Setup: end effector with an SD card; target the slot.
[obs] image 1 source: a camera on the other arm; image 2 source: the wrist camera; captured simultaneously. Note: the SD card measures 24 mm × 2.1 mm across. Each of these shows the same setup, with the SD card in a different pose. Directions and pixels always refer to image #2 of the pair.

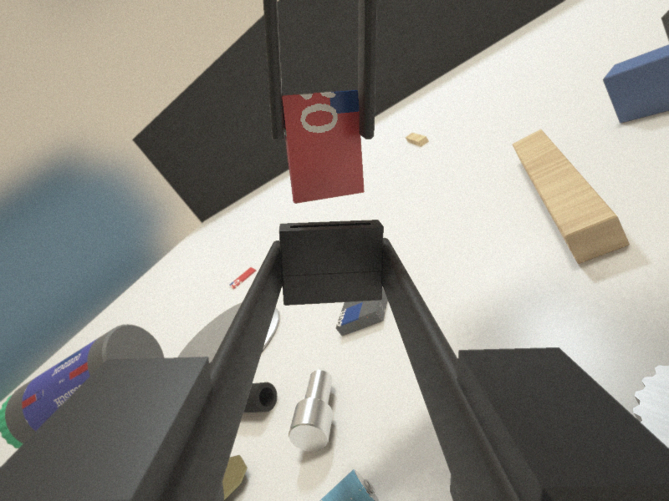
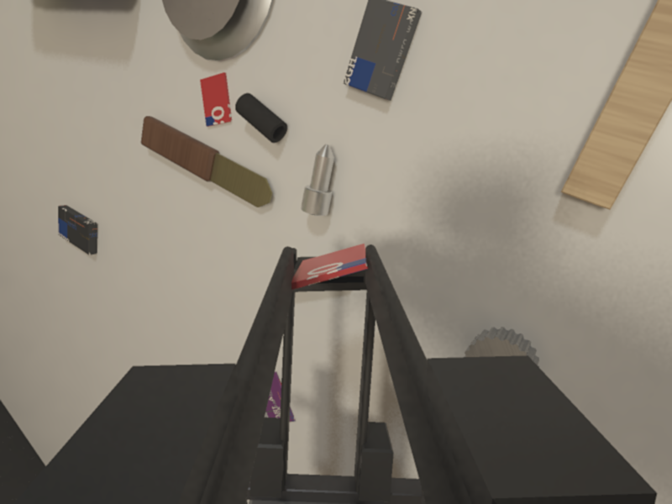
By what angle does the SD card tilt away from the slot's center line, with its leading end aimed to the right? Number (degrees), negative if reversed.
4
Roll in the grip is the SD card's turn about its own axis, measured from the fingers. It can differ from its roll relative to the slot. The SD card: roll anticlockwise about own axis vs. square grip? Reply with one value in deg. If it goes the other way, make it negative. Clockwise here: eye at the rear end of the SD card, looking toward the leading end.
16
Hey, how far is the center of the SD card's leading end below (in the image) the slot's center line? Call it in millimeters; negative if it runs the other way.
-11.6
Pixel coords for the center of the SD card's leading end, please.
(334,254)
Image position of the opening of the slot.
(332,280)
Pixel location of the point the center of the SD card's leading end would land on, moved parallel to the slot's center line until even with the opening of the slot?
(333,251)
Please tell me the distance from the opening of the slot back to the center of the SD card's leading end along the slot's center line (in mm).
6.1 mm

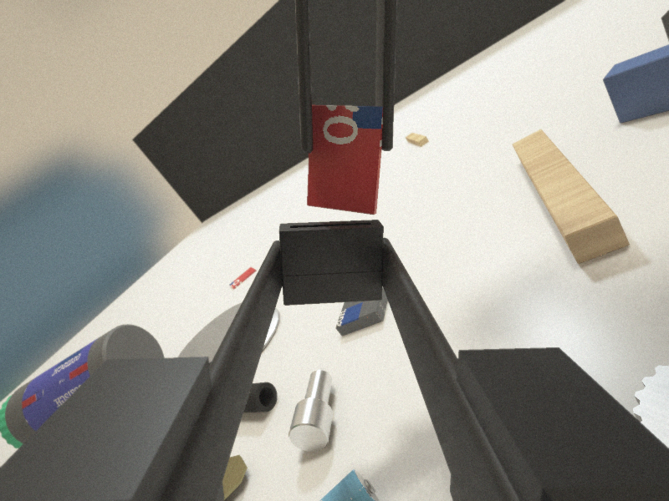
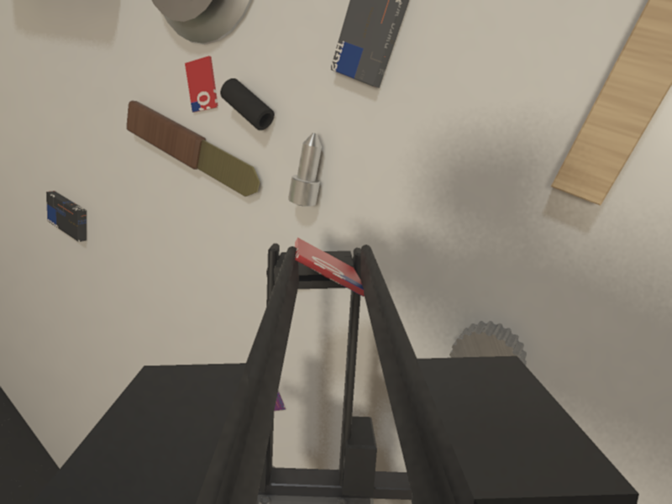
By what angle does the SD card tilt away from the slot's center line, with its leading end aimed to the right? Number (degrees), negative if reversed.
-4
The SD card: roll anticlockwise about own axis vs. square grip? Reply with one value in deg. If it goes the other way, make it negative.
-31
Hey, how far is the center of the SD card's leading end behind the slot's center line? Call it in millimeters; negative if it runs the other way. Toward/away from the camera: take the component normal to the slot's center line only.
-10.0
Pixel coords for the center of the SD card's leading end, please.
(324,254)
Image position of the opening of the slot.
(314,277)
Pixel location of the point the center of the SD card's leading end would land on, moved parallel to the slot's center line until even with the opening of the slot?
(324,253)
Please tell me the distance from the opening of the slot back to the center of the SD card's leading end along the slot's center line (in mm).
2.4 mm

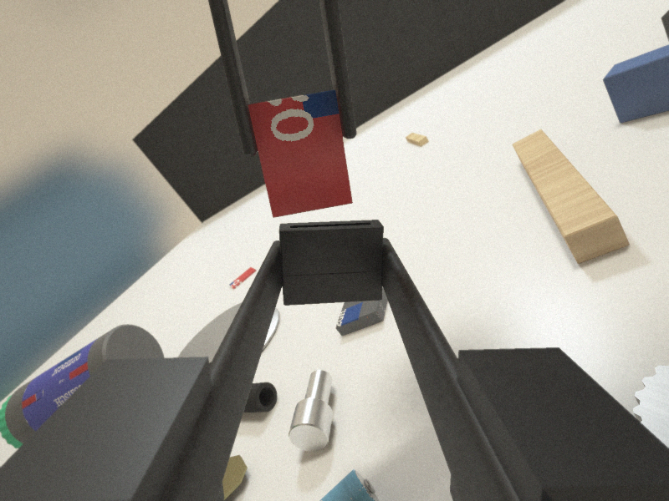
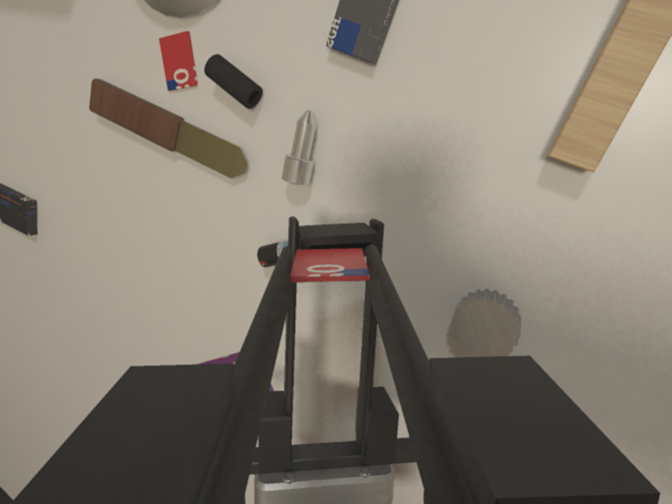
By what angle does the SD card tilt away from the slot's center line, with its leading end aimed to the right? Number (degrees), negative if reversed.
8
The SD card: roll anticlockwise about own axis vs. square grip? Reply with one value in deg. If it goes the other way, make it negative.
0
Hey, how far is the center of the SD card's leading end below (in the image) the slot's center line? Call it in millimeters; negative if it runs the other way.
0.4
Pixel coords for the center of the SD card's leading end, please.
(329,251)
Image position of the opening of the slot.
(340,247)
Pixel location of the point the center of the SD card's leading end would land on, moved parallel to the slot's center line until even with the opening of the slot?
(327,248)
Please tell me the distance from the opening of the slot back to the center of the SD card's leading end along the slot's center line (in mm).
5.0 mm

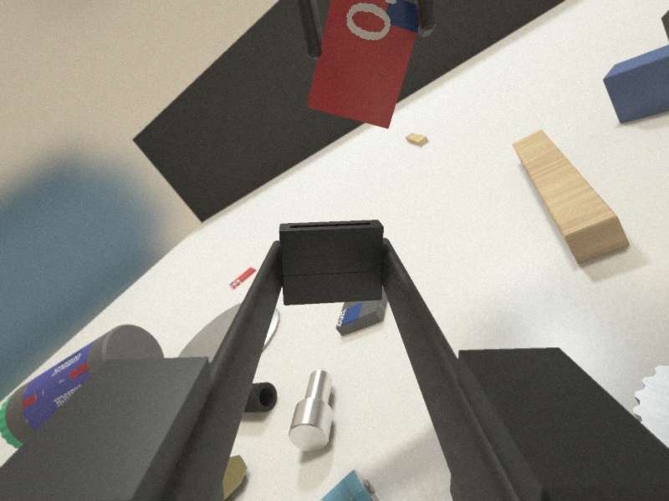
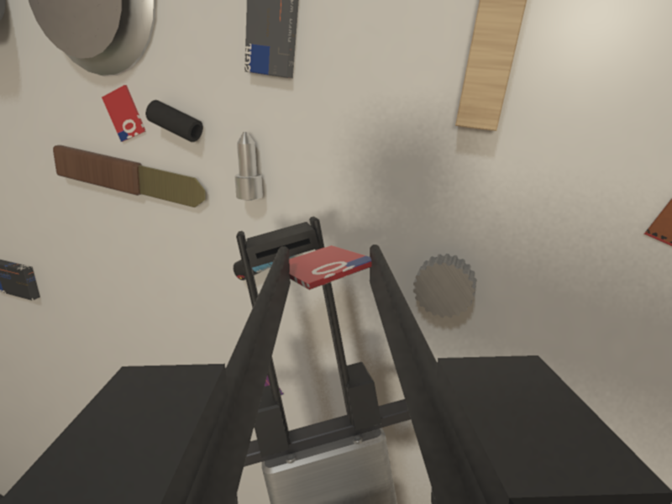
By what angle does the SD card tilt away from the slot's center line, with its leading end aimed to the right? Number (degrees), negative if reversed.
-15
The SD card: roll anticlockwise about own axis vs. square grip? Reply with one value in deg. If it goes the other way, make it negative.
12
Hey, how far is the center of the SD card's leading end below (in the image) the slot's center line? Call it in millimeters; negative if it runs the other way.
-2.9
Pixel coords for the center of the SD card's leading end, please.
(303,257)
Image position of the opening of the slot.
(283,248)
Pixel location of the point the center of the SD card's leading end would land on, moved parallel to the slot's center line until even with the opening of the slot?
(294,241)
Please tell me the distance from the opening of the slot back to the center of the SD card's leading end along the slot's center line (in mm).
30.9 mm

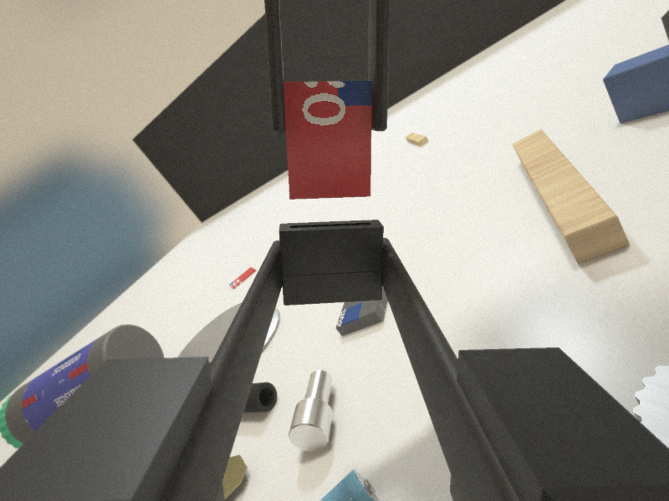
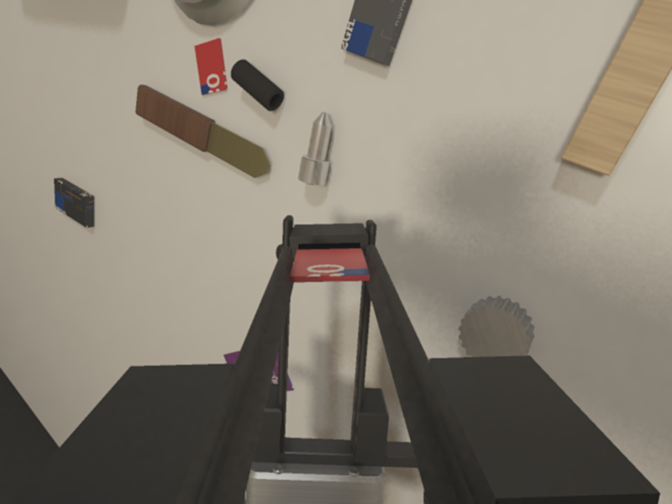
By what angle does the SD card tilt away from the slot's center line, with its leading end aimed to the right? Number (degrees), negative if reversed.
0
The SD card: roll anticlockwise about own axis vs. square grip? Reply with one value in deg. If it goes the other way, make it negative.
0
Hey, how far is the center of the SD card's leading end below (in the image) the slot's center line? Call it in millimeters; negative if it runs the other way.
0.0
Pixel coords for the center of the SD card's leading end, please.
(329,251)
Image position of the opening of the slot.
(329,246)
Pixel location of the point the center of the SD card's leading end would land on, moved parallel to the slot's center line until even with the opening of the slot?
(329,246)
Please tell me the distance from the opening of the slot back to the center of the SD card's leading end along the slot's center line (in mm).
8.5 mm
